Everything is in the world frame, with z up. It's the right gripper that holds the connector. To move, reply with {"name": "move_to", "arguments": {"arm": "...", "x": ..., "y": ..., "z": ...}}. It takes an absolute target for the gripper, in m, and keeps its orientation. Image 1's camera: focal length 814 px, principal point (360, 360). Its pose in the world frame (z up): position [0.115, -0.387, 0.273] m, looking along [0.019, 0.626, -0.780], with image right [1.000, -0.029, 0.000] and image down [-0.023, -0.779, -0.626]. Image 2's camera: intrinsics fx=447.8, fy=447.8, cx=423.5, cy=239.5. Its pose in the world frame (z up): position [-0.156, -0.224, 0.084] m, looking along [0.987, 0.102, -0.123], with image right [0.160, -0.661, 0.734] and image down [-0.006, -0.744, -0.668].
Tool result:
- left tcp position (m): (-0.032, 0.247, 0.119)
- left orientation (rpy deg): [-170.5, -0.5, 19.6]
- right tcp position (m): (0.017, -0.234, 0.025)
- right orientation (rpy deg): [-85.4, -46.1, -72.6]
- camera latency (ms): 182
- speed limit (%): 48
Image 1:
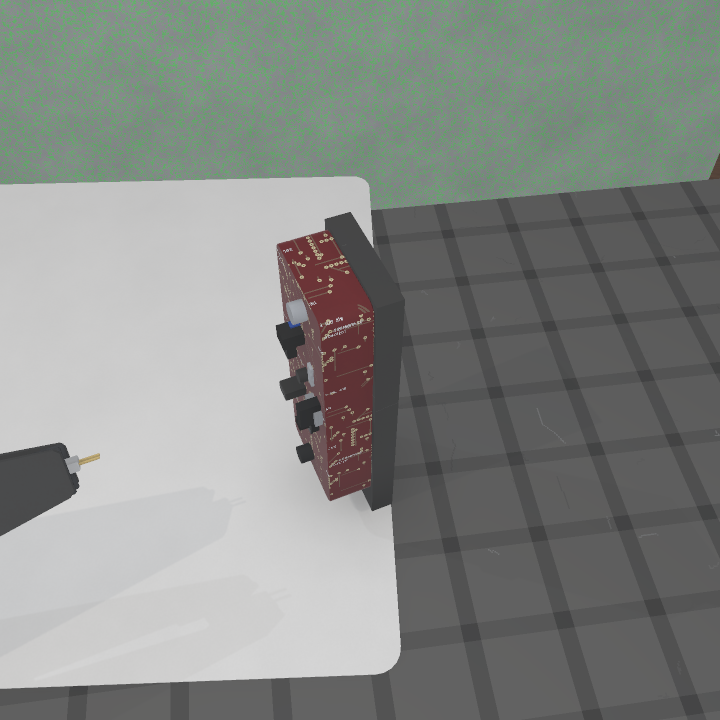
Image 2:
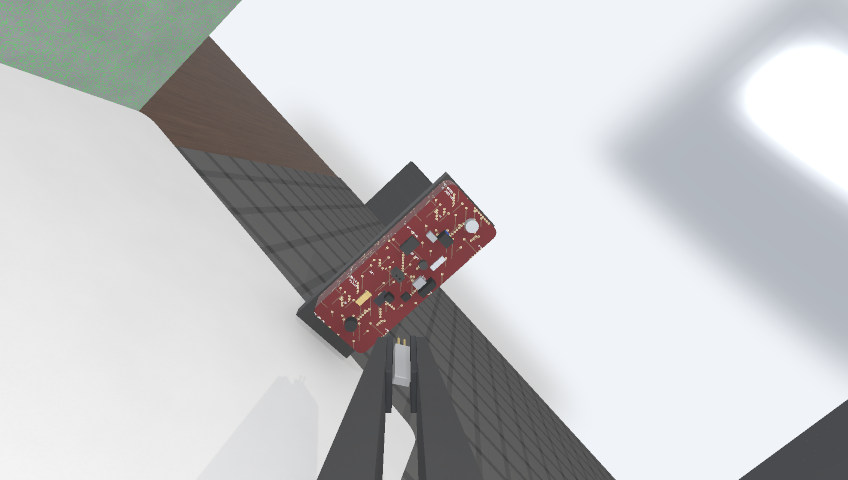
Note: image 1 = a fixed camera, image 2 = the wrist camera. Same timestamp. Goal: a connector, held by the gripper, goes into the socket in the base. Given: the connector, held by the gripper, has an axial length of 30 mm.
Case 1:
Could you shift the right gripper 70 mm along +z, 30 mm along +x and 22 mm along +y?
{"name": "move_to", "arguments": {"arm": "right", "x": 0.047, "y": -0.212, "z": 0.095}}

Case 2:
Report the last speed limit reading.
48%
